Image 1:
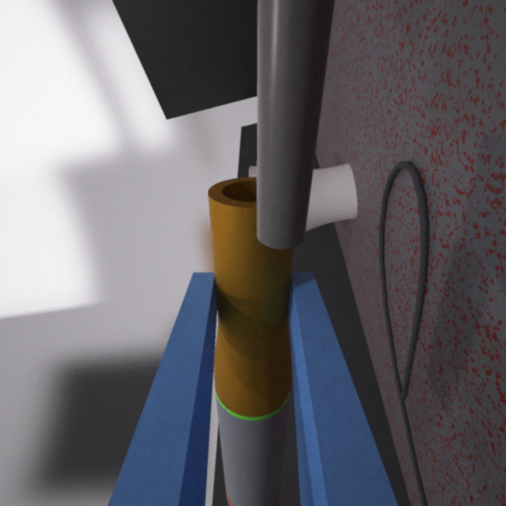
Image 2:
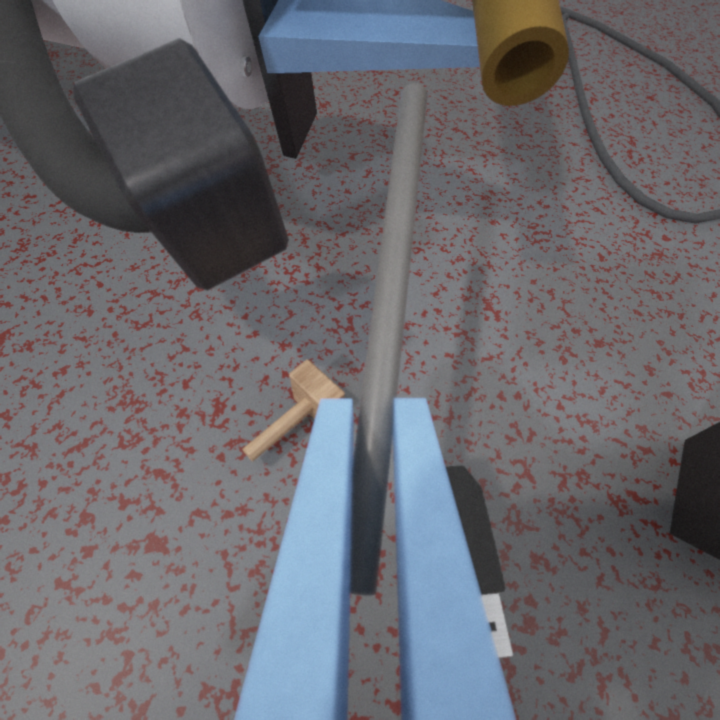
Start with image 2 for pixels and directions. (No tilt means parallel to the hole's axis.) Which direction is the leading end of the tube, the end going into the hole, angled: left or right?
right

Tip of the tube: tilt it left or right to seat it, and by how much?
Left by 7°

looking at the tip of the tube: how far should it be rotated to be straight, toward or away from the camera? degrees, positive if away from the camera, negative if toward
-2°

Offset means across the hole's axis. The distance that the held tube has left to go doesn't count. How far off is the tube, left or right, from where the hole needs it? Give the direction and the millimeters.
24 mm left
